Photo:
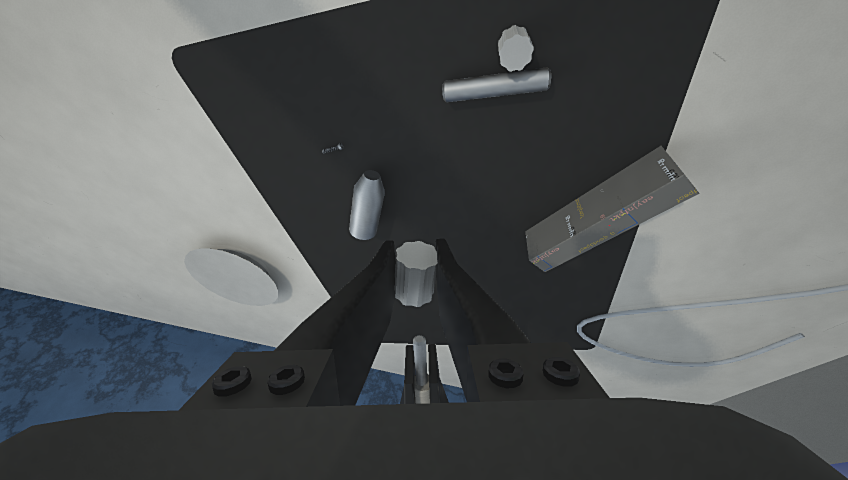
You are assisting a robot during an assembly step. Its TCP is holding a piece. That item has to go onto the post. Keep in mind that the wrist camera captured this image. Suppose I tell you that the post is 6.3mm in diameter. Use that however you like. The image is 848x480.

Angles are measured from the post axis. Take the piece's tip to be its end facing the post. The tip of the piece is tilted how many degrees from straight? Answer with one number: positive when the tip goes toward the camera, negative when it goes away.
-4°
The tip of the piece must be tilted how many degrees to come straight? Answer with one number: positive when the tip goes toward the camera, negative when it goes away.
+4°
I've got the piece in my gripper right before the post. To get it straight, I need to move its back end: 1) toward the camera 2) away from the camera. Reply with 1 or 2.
2
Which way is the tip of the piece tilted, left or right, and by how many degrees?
Left, 7 degrees
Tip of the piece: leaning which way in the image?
Left
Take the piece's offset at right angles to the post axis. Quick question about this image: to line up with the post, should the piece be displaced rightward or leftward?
It should be displaced rightward.
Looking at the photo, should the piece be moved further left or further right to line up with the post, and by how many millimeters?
Further right, 1.1 mm
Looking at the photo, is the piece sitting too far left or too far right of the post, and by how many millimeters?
Too far left, 1.1 mm
